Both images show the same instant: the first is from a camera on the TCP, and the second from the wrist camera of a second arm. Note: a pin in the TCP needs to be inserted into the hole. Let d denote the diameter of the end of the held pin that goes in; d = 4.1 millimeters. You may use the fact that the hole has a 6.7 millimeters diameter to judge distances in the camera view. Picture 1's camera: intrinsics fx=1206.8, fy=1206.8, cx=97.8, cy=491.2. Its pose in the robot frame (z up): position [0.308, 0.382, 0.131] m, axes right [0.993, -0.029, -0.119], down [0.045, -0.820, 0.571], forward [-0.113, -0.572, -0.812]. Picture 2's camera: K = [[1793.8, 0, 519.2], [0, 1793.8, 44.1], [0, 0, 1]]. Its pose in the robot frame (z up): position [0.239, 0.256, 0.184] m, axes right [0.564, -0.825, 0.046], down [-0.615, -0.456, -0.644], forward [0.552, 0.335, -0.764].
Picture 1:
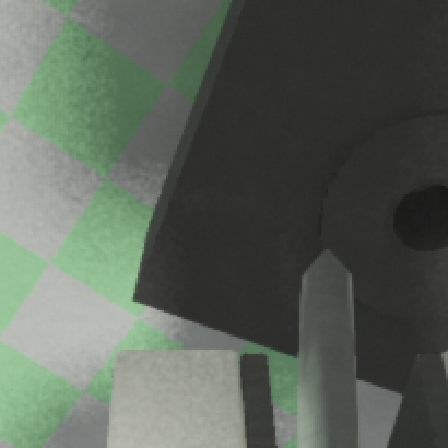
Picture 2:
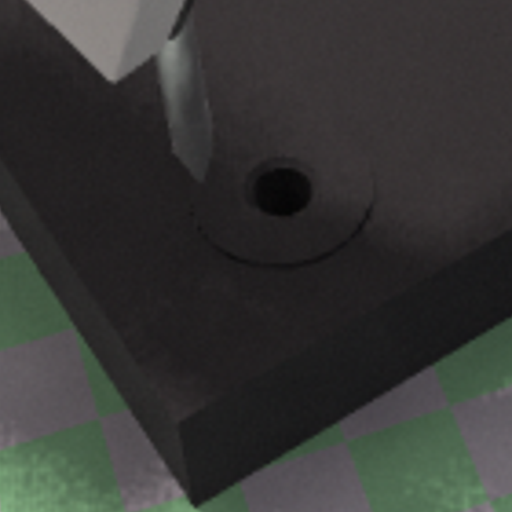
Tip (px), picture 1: (326, 252)
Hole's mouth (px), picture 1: (430, 222)
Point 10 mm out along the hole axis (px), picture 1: (442, 267)
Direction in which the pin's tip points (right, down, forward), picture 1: [0.15, -0.57, 0.80]
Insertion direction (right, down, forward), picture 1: [0.12, -0.57, 0.81]
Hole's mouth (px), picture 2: (281, 187)
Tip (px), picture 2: (200, 179)
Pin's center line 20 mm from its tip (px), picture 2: (178, 61)
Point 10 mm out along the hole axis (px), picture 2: (276, 132)
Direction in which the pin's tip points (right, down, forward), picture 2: [-0.03, 0.62, 0.78]
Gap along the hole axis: 0.0113 m
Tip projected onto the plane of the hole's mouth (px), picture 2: (210, 241)
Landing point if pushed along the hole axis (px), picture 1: (322, 203)
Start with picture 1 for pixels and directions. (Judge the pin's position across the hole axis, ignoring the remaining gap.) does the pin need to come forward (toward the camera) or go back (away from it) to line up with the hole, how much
back, 4.3 mm
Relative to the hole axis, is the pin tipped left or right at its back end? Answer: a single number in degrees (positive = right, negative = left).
-2
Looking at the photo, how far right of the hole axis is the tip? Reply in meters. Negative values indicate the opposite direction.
-0.0093
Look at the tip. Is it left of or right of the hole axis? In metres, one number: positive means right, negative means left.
-0.0093
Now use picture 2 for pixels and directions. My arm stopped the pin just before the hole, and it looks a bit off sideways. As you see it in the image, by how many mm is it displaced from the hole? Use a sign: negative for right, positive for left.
+8.4 mm
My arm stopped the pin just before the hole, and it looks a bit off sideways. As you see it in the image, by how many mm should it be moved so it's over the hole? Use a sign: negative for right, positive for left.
-8.4 mm
